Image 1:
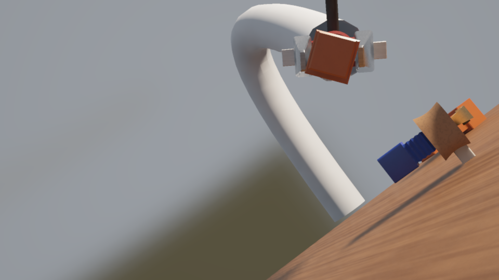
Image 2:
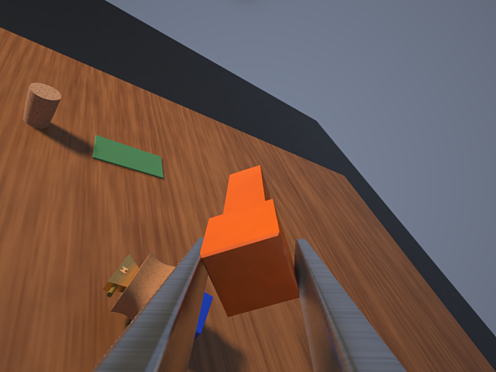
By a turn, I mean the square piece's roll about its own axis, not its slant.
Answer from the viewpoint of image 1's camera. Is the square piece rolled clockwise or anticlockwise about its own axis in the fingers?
clockwise

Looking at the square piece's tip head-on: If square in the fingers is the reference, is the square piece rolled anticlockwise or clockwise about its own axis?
clockwise
